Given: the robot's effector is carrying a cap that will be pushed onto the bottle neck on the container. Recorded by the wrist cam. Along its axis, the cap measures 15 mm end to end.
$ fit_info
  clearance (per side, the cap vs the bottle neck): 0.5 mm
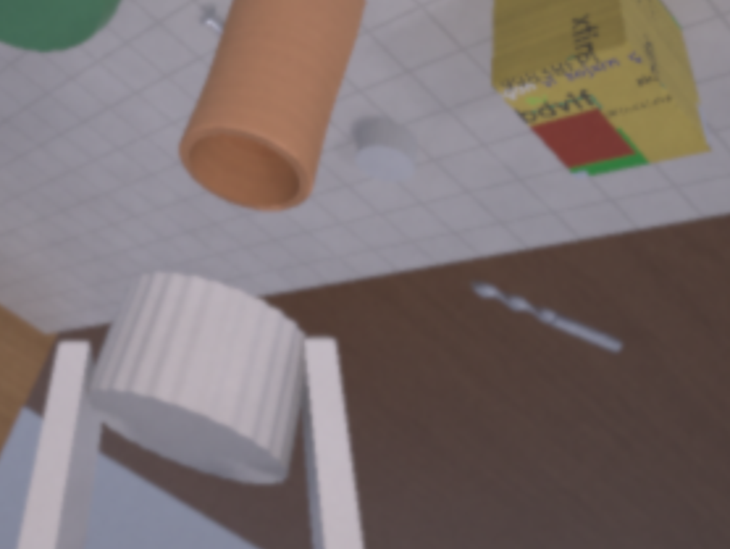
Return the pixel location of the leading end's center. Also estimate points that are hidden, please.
x=216, y=322
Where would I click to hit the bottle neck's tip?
x=243, y=171
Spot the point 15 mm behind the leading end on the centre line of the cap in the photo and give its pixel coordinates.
x=182, y=436
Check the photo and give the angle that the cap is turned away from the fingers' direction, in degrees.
19 deg
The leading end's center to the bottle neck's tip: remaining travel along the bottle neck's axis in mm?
23.2 mm
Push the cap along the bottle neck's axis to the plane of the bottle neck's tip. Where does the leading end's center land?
x=256, y=189
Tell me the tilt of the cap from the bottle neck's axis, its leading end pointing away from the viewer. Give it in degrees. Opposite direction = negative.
-1
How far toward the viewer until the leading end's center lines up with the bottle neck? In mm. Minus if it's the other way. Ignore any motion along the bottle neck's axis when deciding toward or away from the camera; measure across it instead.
3.9
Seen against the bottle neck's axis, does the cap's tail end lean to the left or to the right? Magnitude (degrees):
right, 1 deg
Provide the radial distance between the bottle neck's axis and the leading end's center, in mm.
5.0 mm
